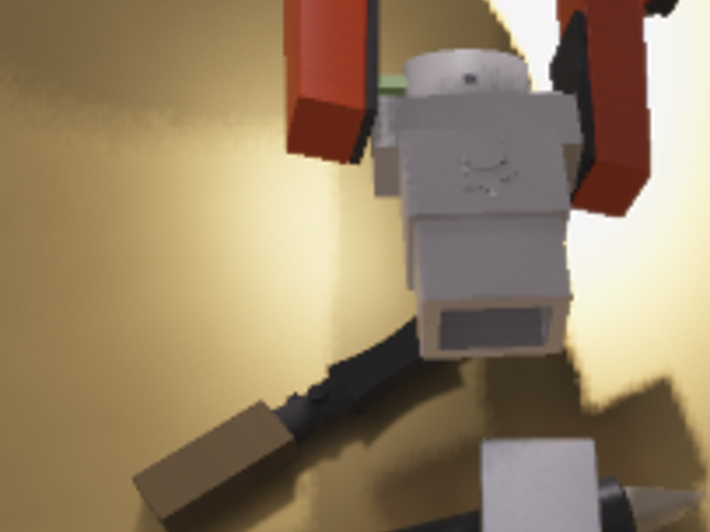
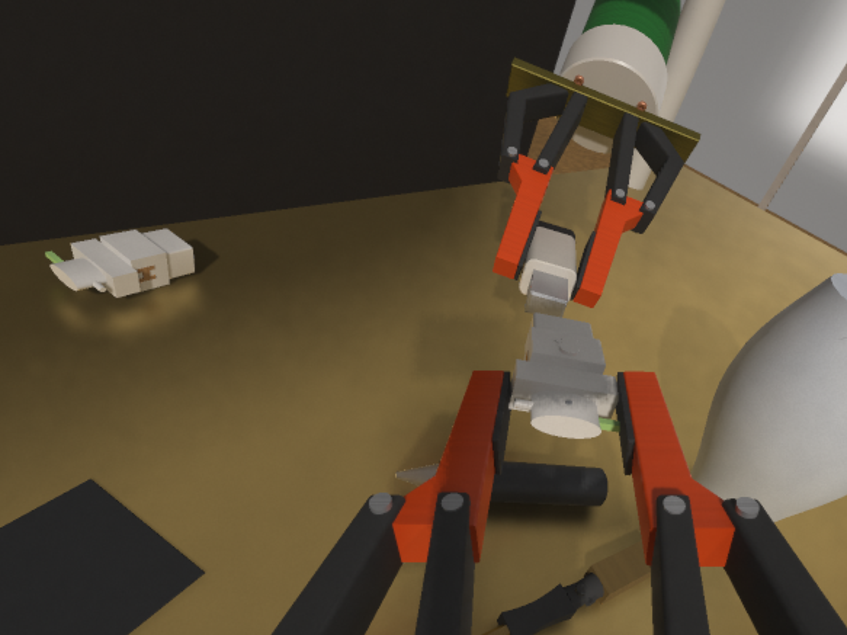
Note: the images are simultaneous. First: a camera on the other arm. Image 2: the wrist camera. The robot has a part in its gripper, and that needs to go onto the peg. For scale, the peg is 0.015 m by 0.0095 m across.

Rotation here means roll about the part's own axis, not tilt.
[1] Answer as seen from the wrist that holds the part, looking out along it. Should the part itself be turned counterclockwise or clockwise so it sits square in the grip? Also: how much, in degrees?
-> 14° counterclockwise
